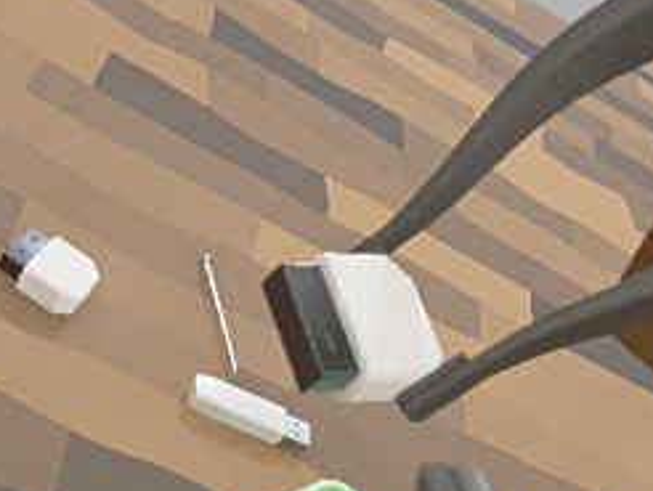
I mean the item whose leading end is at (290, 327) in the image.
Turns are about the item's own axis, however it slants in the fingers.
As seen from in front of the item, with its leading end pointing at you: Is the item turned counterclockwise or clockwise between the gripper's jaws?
clockwise
